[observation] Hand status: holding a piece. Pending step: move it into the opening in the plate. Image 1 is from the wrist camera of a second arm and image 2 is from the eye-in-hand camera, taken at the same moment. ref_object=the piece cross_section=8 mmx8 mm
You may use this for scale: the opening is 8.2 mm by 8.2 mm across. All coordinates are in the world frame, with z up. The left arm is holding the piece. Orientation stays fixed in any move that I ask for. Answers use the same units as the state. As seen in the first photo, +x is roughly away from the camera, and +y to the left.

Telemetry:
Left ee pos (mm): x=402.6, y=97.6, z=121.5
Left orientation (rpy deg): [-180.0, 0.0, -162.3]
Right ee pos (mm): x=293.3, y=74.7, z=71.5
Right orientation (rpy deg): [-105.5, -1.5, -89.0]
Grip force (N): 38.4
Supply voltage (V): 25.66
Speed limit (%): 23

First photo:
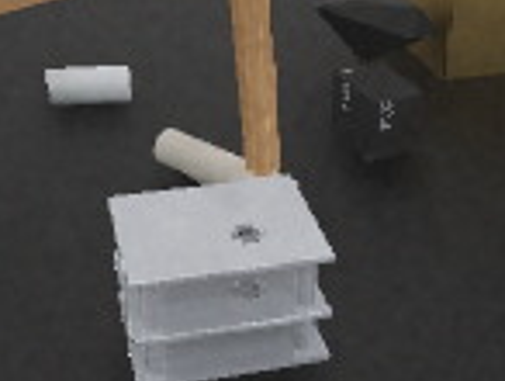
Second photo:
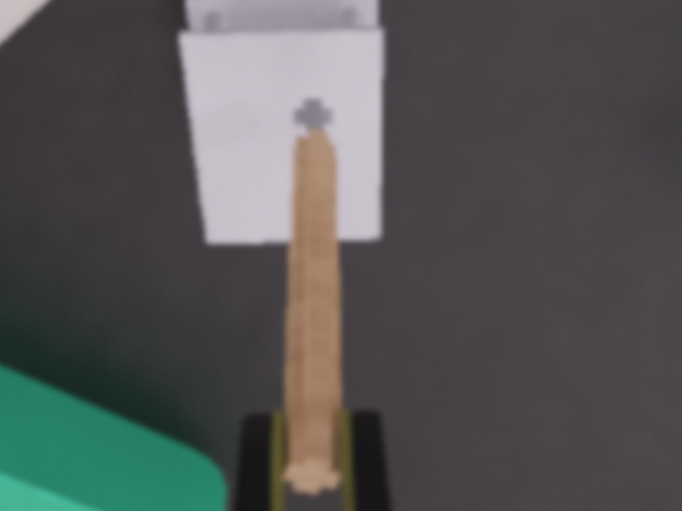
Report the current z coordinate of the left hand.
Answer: 121.5
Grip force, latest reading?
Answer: 38.4 N
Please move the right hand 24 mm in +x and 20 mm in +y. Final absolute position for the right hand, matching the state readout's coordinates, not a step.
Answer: x=317.3, y=94.7, z=71.5
